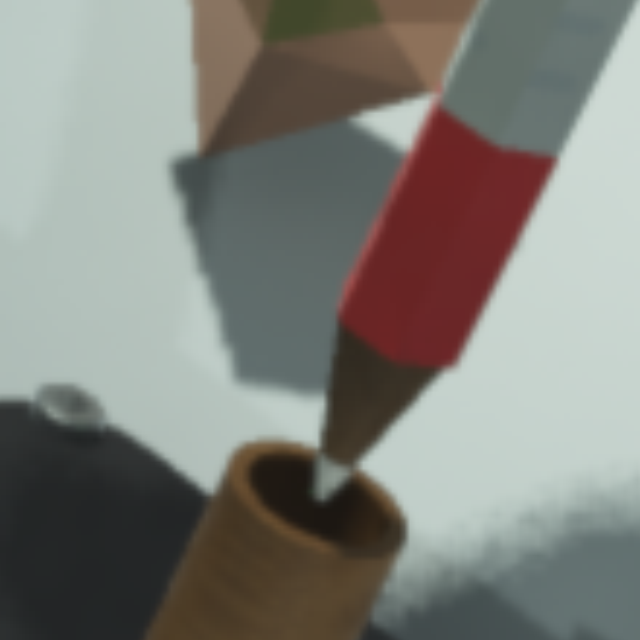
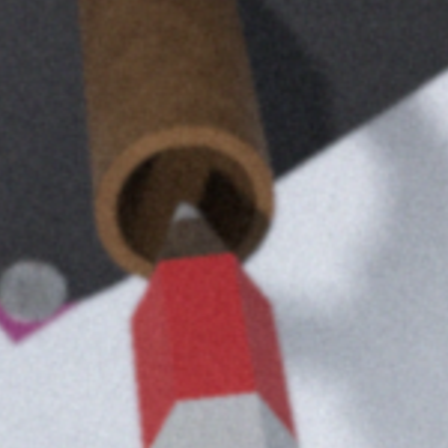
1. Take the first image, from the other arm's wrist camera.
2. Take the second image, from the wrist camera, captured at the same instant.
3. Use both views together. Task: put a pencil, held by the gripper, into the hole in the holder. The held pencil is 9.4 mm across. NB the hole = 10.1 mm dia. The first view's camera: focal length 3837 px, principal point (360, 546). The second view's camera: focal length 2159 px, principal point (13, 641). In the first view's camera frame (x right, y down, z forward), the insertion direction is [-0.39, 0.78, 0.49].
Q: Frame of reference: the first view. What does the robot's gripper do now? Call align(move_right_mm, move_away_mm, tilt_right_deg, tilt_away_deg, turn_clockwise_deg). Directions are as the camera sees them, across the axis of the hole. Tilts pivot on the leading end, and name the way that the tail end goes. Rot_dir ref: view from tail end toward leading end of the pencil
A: align(0.1, 0.0, 0, 0, 0)
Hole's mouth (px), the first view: (318, 498)
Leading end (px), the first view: (318, 496)
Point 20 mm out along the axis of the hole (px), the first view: (439, 246)
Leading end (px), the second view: (185, 209)
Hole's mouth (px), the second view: (185, 209)
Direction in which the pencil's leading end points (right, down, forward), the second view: [-0.01, -0.65, 0.76]
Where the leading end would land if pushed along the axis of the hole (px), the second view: (185, 208)
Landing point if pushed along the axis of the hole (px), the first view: (317, 498)

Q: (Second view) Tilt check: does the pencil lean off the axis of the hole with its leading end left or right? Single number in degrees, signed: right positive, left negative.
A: 0
